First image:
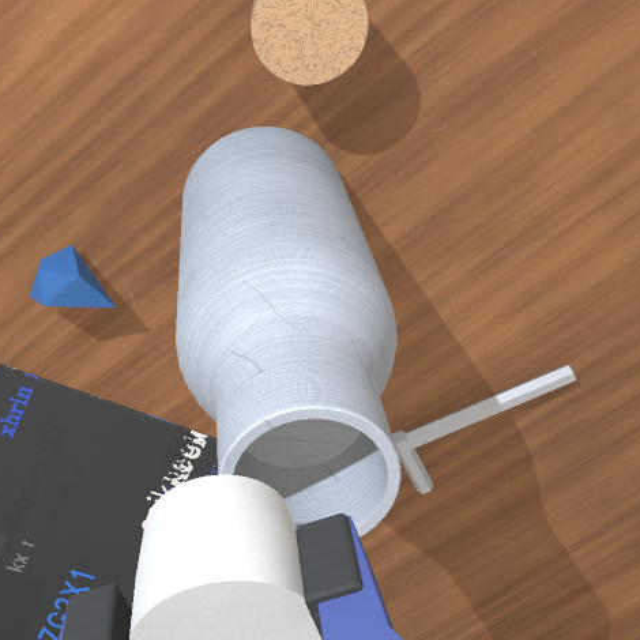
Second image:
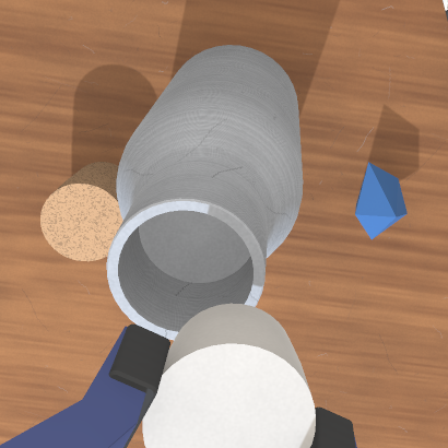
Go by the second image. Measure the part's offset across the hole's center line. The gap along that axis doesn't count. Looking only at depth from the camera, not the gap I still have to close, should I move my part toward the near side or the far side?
Toward the near side.
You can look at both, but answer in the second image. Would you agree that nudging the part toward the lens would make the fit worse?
No
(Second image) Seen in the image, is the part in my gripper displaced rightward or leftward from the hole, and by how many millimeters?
Rightward, 13.7 mm
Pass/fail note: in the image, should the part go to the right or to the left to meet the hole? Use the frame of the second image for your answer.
To the left
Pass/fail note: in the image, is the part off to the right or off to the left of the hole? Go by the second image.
Off to the right
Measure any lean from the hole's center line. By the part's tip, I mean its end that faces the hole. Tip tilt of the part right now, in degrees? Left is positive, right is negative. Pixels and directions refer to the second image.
+2°
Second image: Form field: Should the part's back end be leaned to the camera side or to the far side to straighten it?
The back end should be leaned 7° to the far side.
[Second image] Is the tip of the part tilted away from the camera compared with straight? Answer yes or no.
yes
